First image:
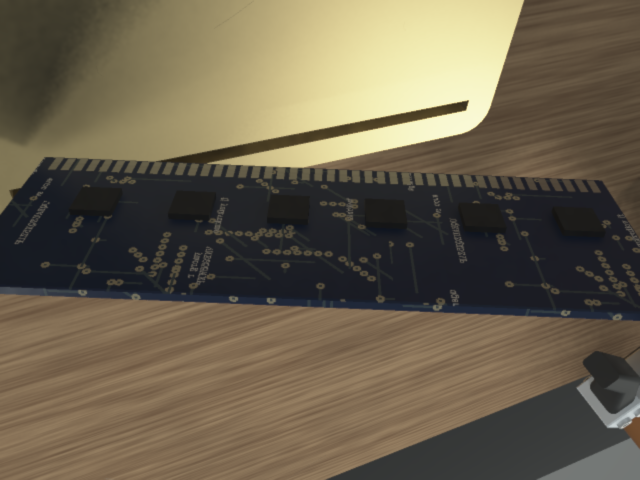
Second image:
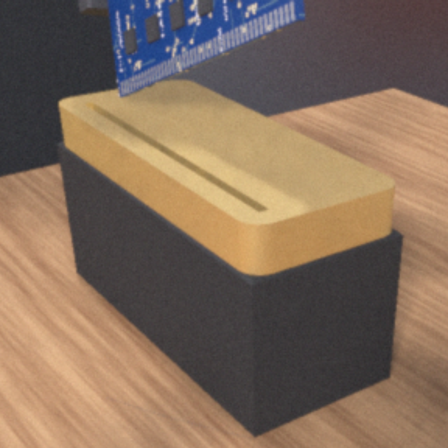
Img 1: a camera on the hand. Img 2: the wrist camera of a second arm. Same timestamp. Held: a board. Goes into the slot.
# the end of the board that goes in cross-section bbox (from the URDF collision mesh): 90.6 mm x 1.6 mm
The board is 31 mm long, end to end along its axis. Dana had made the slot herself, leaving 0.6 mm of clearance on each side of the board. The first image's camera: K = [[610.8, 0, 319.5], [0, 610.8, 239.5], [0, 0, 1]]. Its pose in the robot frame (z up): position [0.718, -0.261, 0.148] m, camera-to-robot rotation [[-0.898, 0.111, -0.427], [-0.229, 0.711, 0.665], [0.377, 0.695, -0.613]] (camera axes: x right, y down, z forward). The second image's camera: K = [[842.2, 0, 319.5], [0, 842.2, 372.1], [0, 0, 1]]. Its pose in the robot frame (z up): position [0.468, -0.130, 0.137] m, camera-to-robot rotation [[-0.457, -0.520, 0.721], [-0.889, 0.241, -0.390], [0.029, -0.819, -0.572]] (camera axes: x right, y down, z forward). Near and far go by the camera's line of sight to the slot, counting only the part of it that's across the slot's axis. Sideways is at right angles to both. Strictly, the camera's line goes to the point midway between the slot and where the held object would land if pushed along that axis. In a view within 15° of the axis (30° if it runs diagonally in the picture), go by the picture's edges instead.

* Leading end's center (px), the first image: (323, 172)
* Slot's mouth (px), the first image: (266, 145)
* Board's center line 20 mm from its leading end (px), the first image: (319, 247)
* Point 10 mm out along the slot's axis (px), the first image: (283, 178)
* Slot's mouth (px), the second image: (164, 149)
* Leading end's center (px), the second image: (196, 65)
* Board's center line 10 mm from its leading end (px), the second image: (192, 23)
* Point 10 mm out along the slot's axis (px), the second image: (161, 111)
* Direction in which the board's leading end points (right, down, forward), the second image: [0.09, 0.98, 0.17]
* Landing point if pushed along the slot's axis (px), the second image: (200, 146)
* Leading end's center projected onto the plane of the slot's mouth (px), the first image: (280, 102)
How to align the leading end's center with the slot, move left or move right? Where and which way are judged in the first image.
Left
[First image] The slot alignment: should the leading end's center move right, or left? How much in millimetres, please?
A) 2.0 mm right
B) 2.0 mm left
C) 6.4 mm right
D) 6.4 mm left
D
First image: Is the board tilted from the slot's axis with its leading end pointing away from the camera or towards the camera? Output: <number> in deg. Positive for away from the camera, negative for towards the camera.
19.6
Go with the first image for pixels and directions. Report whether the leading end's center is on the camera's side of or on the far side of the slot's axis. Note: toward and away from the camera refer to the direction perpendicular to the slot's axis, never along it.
Camera's side
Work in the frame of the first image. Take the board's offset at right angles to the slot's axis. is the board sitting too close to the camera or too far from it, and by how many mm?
too close to the camera, 7.3 mm
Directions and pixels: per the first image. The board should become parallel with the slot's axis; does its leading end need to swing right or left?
Left
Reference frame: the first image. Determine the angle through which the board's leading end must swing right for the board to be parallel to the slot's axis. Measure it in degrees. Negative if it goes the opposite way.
-17.5
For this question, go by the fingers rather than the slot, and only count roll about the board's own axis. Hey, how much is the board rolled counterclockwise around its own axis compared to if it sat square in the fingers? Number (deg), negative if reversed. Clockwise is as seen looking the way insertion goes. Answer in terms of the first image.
0.0
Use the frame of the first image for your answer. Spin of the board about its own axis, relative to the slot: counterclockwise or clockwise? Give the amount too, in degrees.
0.0 degrees
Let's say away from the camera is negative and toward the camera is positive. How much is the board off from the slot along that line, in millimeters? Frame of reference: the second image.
-2.0 mm
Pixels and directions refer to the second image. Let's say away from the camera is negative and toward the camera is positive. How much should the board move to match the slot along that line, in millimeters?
+2.0 mm
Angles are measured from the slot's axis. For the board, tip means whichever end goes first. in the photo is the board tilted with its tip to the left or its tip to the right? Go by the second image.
right
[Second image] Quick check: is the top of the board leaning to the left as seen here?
Yes.
